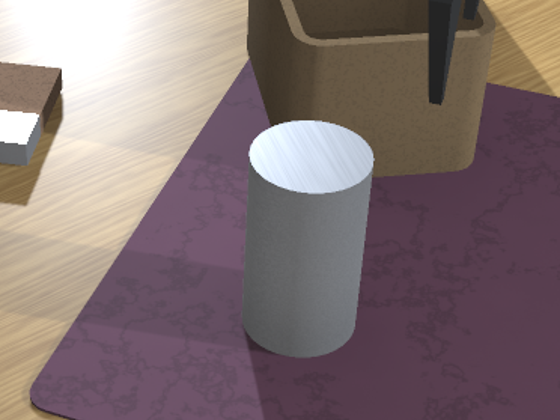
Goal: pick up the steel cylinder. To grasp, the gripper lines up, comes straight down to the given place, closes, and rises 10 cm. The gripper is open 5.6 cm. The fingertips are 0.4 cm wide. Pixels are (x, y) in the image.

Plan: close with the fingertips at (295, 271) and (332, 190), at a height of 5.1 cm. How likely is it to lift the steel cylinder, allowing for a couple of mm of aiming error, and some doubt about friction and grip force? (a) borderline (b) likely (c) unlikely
b
